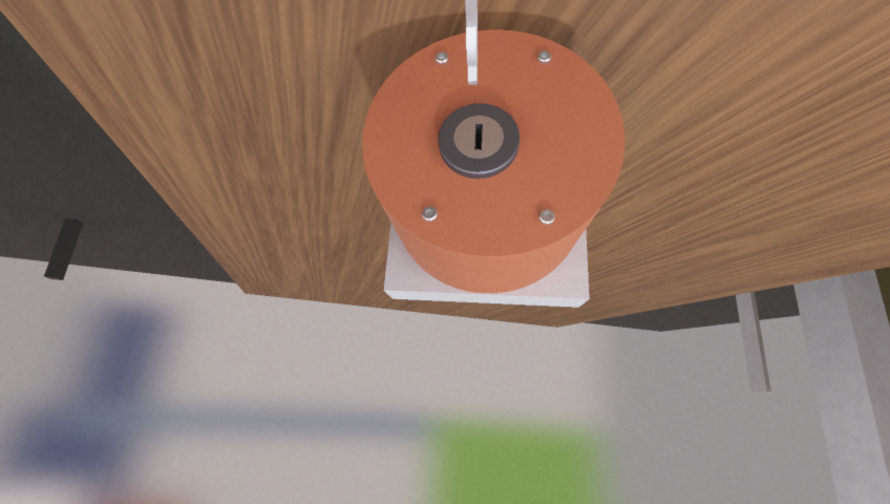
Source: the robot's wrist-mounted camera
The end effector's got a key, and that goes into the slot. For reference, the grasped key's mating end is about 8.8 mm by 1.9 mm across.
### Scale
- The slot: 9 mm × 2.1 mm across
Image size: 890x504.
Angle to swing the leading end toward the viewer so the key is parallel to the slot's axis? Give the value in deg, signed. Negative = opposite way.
-4

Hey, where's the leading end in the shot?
[473, 80]

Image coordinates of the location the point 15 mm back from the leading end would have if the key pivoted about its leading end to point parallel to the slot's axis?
[472, 29]

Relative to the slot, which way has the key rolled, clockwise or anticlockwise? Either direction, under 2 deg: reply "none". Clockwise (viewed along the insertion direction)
none

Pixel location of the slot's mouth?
[478, 136]

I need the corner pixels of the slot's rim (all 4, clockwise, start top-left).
[475, 123], [482, 123], [481, 150], [474, 149]

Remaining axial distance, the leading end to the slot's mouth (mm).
25 mm

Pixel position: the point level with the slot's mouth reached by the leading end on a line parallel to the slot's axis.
[474, 139]

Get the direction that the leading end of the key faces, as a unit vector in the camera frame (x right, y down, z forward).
[0.08, 0.37, 0.93]

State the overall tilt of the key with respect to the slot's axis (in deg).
4 deg
